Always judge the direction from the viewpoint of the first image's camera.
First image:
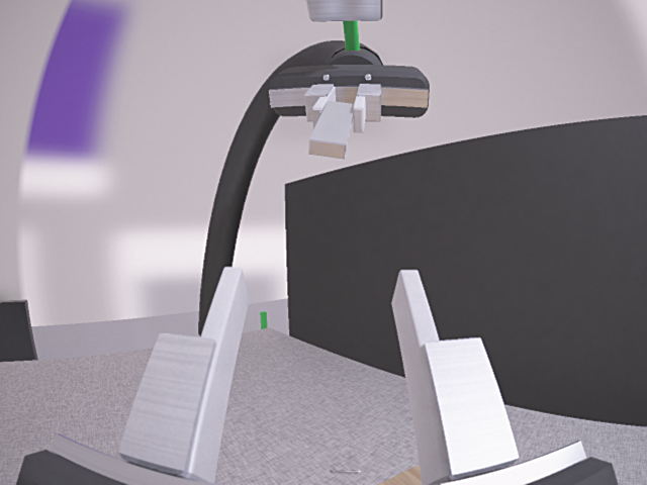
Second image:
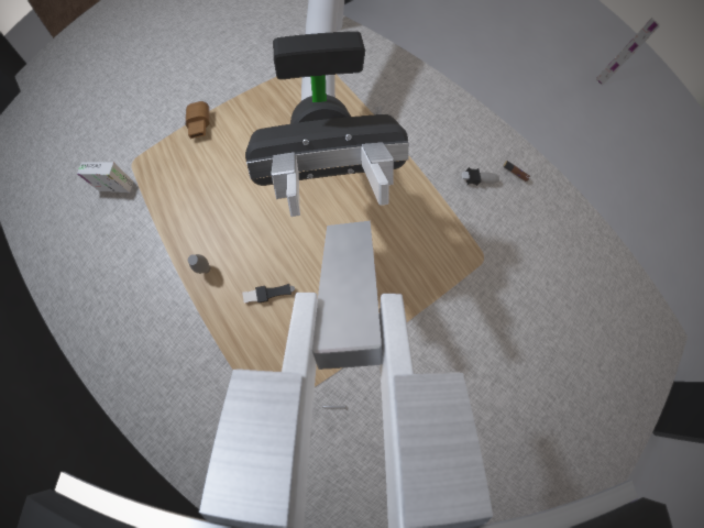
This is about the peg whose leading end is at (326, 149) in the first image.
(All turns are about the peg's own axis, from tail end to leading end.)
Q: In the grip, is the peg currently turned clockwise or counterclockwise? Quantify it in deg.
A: clockwise, 8°
